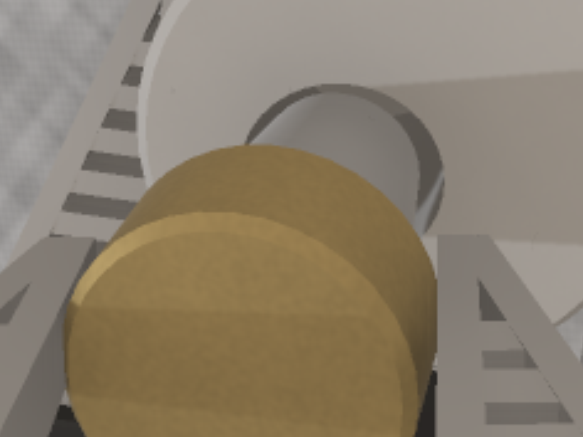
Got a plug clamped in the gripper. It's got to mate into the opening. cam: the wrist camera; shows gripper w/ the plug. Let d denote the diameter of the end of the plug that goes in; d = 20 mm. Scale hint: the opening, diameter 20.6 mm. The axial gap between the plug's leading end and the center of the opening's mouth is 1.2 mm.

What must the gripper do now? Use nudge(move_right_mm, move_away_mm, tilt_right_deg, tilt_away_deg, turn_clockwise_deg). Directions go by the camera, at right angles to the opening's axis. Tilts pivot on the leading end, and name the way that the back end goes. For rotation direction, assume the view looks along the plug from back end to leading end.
nudge(0.4, 1.7, 6, 0, 0)
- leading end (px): [339, 168]
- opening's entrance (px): [341, 177]
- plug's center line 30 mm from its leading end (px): [243, 365]
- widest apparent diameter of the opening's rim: 205 px
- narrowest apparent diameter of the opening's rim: 182 px
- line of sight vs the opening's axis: 32°
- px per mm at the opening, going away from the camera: 8.9
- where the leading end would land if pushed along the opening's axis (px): [341, 161]
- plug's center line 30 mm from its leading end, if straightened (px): [283, 375]
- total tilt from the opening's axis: 6°
